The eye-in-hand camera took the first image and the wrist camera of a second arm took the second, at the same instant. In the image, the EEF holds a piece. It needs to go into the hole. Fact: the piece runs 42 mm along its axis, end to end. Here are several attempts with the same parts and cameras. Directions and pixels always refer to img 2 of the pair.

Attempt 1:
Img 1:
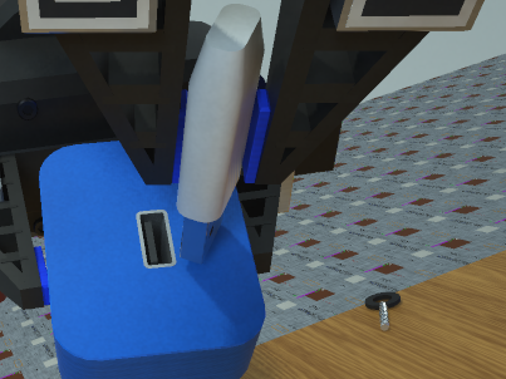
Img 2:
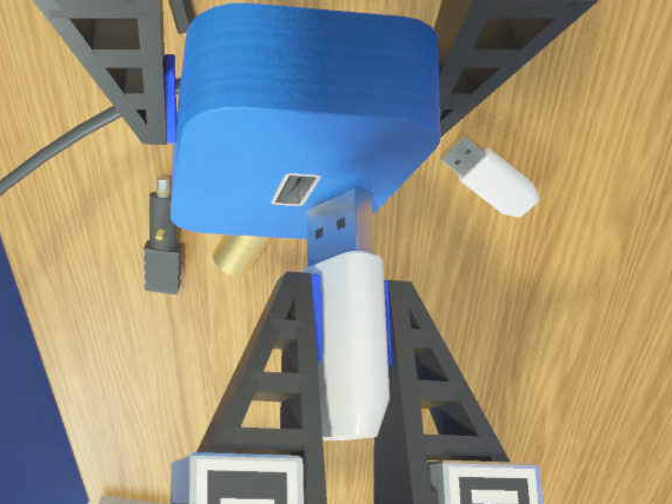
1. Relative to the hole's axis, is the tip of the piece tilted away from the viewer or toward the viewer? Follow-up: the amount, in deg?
Away, 3°
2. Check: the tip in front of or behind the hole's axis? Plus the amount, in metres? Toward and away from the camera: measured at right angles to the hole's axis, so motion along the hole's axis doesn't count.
Behind, 0.0040 m
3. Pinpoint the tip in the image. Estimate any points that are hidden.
(337, 202)

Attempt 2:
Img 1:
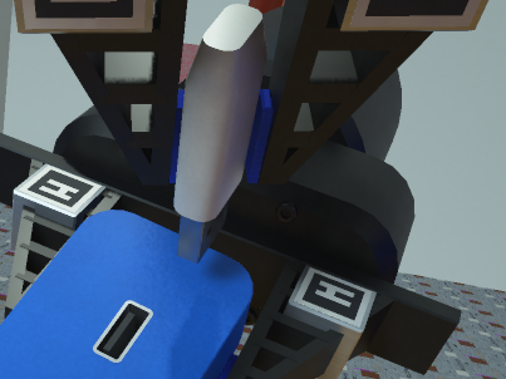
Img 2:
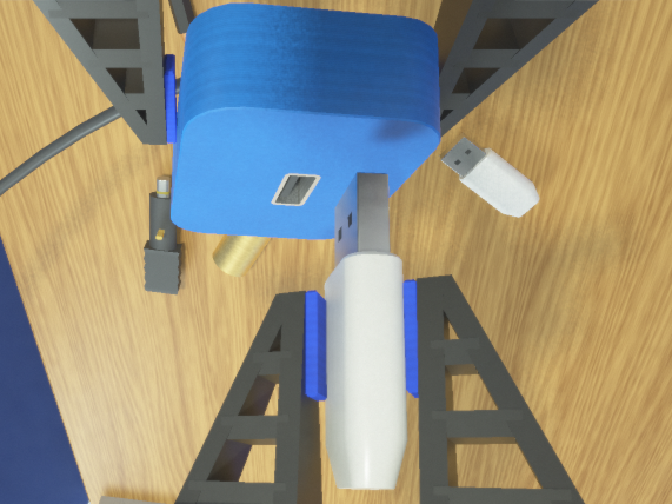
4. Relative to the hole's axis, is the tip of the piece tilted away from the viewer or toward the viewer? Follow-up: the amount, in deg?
Away, 3°
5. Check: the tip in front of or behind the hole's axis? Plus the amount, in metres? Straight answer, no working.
In front, 0.0184 m
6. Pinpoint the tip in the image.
(359, 191)

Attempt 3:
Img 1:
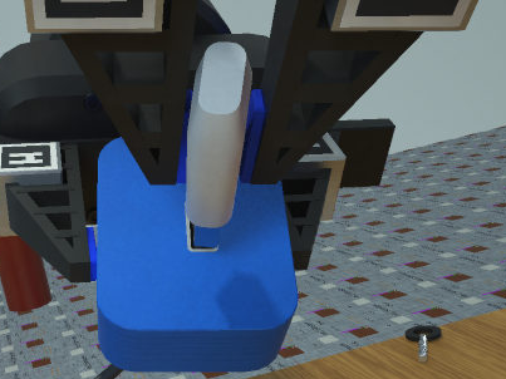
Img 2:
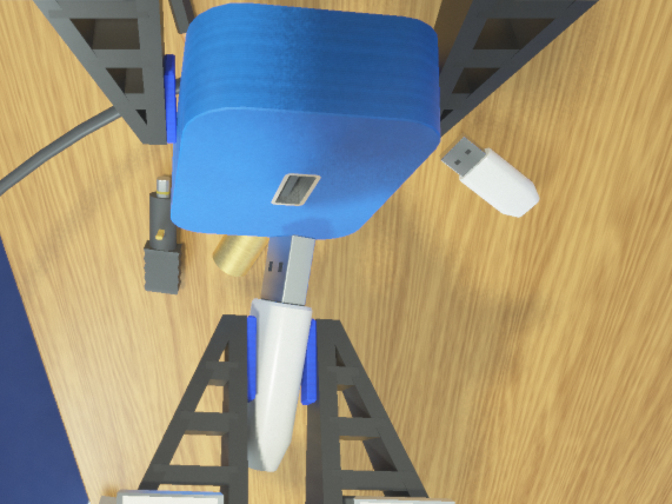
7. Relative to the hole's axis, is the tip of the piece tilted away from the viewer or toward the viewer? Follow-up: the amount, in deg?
Toward, 15°
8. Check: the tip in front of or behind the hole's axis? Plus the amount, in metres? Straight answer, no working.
Behind, 0.0044 m
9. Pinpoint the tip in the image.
(291, 237)

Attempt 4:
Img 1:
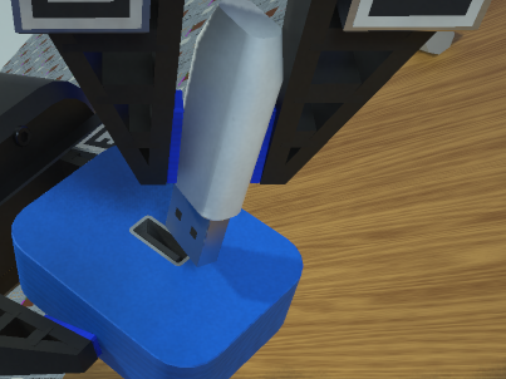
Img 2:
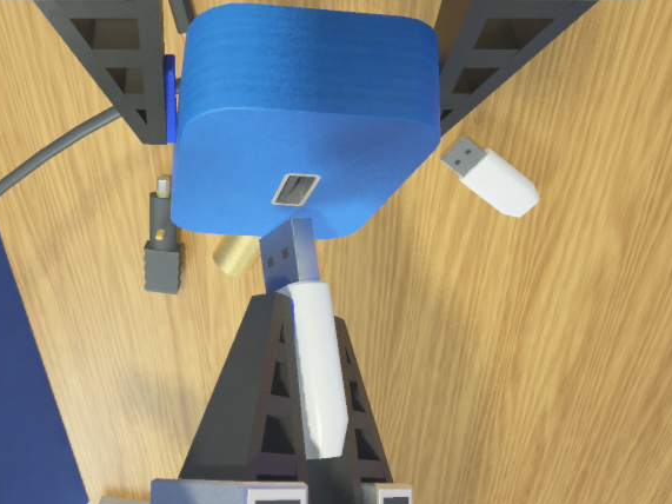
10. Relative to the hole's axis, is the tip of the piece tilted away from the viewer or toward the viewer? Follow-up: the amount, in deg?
Toward, 2°
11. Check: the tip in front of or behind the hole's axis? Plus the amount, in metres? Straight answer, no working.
Behind, 0.0066 m
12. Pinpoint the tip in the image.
(284, 228)
